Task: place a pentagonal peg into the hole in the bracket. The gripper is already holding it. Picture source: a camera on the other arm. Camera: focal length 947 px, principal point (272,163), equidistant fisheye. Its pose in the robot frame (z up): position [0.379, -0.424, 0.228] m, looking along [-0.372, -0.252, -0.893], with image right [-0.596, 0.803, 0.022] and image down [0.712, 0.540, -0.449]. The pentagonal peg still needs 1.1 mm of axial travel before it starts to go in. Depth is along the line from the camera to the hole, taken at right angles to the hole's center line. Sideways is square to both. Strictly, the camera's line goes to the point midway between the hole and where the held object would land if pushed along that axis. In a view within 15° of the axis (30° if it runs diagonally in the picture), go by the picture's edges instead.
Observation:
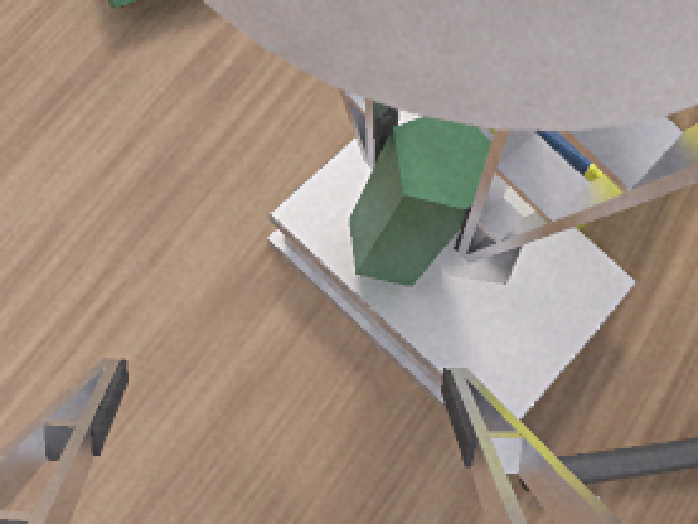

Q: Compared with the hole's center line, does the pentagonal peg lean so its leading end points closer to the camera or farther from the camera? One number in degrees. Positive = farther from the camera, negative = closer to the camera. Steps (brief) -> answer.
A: Leading end at (390,243)
50 mm back along its center line: (444,161)
If it were straight, that would be at (425,145)
The difference has a component of 6.1 px closer to the camera
At about 4.6 px/mm, that's 6.1 / 4.6 = 1.3 mm
Its top leans asin(1.3 / 50) = 1° that way, so its leading end points farther from the camera
Final answer: 1
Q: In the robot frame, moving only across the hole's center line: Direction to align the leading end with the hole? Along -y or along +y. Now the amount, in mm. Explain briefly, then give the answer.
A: Move right ≈ 18.4 mm, along [-0.16, 0.99, 0.00]
Move farther from the camera ≈ 11.8 mm, along [-0.99, -0.16, 0.00]
y: 18.4 × 0.99 + 11.8 × -0.16 = 16.3 mm
Final answer: +y, 16.3 mm
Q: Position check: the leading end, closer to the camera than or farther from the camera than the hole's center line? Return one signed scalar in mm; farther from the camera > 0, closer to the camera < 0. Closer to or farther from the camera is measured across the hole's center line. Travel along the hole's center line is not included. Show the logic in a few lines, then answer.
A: Leading end at (390,243), hole at (478,237)
Gap along the axis ≈ 1.1 mm
Pushed straight in, it lands at (390,245)
Its miss has a component of 44.6 px closer to the camera
Scale that way ≈ 3.79 px/mm
Offset = 44.6 / 3.79 = 11.8 mm
Final answer: -11.8
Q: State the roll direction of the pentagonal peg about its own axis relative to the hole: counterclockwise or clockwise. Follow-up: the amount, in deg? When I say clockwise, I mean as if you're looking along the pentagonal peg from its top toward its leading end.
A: Clockwise, 3 degrees
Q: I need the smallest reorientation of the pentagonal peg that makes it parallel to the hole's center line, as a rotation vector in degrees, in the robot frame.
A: [5, -1, 0]
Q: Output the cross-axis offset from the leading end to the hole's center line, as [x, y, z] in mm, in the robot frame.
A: [-14.6, 16.3, 0.0]
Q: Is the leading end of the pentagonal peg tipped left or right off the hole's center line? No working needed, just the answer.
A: Left
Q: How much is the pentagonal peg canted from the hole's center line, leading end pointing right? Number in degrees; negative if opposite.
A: -5
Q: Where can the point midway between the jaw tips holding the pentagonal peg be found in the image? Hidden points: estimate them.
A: (423,203)
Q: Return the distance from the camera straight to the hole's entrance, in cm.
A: 23.1 cm
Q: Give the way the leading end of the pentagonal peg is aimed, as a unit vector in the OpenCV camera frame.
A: [-0.09, 0.39, 0.92]
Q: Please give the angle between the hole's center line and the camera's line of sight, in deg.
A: 26 degrees
